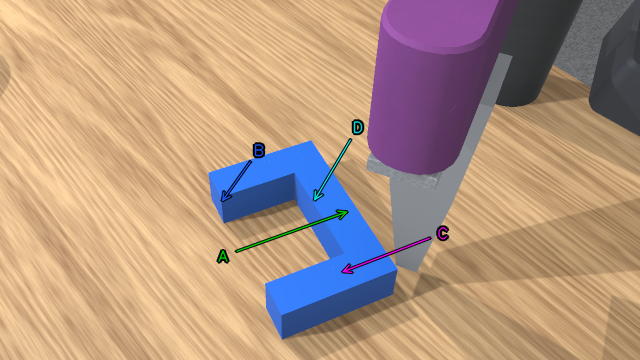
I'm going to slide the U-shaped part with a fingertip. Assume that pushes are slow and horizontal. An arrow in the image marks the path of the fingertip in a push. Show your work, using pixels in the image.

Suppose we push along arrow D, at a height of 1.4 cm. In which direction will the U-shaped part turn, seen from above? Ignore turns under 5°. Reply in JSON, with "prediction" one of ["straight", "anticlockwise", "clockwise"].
Center of mass: [309, 227]
Path: [350, 139] to [314, 199]
Looking along the push, its line passes 0.4 cm right of the center of mass.
The fingertip meets that side 40° from head-on, so it slides along it, and the force ends up right of the center of mass.
That turns it counterclockwise.
Answer: {"prediction": "anticlockwise"}
